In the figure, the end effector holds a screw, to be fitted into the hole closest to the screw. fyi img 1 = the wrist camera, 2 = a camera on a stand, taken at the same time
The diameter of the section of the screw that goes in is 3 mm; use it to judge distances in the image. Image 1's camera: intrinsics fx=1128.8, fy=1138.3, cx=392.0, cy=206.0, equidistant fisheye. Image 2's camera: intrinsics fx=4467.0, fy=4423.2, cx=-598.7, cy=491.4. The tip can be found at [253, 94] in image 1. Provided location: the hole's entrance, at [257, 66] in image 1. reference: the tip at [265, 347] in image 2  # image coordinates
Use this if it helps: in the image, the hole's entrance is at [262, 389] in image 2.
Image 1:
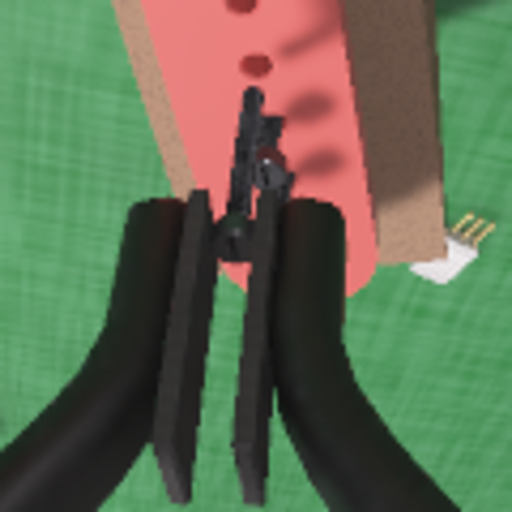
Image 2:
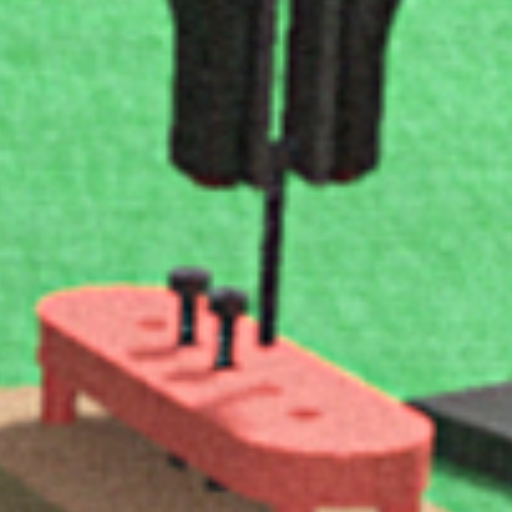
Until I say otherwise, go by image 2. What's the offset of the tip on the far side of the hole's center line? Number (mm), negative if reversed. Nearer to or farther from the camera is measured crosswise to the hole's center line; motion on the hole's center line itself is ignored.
0.0
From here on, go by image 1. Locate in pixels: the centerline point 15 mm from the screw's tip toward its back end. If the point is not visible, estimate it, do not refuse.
[242, 178]
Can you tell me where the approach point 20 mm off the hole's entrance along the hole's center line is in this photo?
[242, 176]
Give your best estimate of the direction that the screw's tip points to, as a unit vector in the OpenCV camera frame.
[0.00, -0.73, 0.68]
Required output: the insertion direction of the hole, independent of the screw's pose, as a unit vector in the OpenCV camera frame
[0.00, -0.73, 0.68]
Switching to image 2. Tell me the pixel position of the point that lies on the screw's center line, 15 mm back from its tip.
[272, 229]
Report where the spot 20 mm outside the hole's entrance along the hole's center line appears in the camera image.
[272, 232]
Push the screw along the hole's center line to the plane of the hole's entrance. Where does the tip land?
[262, 389]
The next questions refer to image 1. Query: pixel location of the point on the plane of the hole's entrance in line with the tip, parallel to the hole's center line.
[257, 66]
